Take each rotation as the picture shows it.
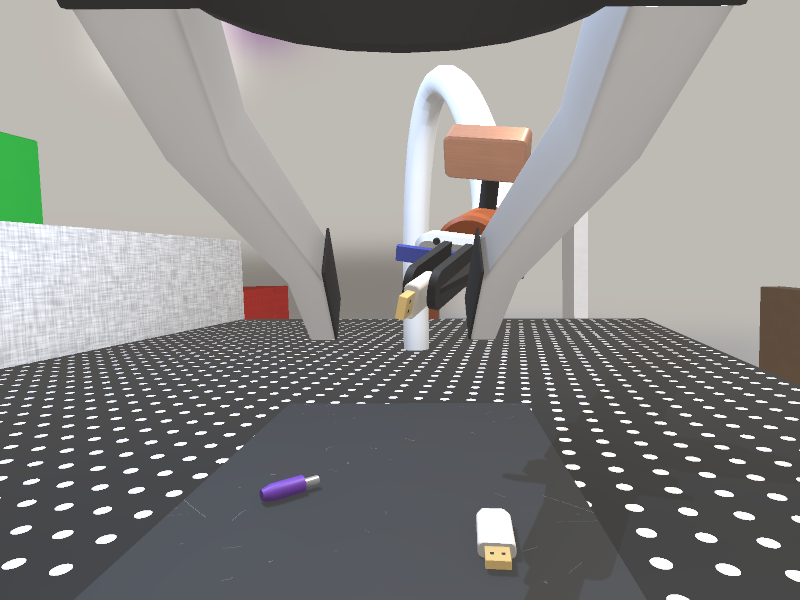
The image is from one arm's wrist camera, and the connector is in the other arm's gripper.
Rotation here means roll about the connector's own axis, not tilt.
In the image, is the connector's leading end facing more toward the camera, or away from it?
Toward

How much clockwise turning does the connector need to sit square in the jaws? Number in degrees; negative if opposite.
-7
